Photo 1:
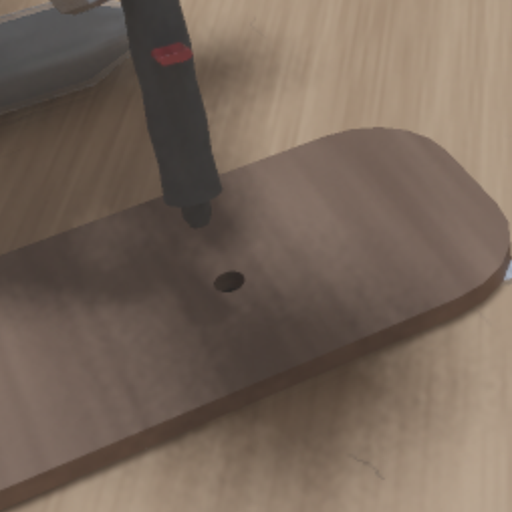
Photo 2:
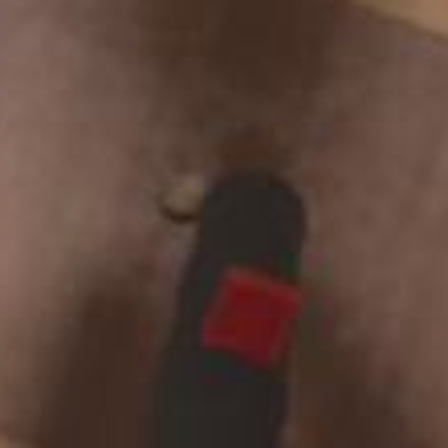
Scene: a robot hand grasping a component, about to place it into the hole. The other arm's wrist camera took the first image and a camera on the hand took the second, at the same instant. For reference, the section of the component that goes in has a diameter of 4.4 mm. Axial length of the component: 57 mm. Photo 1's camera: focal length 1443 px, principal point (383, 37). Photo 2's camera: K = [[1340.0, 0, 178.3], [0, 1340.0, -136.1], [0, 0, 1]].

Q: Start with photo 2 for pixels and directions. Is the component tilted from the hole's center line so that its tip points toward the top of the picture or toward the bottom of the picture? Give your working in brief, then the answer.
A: Tip at (258, 190)
30 mm back along its center line: (215, 417)
If it were straight, that would be at (287, 307)
The difference has a component of 117.2 px toward the bottom of the picture
At about 16.26 px/mm, that's 117.2 / 16.26 = 7.2 mm
Its tail end leans asin(7.2 / 30) = 14° that way, so its tip points toward the top of the picture
Final answer: Up

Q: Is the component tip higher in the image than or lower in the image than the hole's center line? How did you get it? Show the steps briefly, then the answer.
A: Tip at (258, 190), hole at (183, 198)
Gap along the axis ≈ 18.5 mm
Pushed straight in, it lands at (246, 145)
Its miss has a component of 52.8 px toward the top of the picture
Scale that way ≈ 10.28 px/mm
Offset = 52.8 / 10.28 = 5.1 mm
Final answer: Higher

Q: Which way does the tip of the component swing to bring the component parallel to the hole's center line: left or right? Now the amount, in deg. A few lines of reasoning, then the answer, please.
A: Tip at (258, 190)
30 mm back along its center line: (215, 417)
If it were straight, that would be at (287, 307)
The difference has a component of 70.5 px left
At about 16.23 px/mm, that's 70.5 / 16.23 = 4.3 mm
Its tail end leans asin(4.3 / 30) = 8° that way, so its tip points right
Final answer: 8° left

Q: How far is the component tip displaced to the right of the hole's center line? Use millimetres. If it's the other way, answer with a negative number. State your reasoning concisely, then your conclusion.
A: Tip at (258, 190), hole at (183, 198)
Gap along the axis ≈ 18.5 mm
Pushed straight in, it lands at (246, 145)
Its miss has a component of 63.5 px right
Scale that way ≈ 10.27 px/mm
Offset = 63.5 / 10.27 = 6.2 mm
Final answer: 6.2

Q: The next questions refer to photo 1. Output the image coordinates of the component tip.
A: (199, 224)

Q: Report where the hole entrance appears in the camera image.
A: (229, 281)

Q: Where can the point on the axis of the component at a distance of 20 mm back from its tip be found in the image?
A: (172, 98)

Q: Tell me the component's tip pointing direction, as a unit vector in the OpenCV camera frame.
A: [0.17, 0.95, 0.27]

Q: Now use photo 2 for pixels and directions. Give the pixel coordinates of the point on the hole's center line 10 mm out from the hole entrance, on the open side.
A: (183, 225)

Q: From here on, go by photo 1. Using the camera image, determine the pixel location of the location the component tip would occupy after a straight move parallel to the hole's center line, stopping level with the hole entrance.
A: (220, 316)
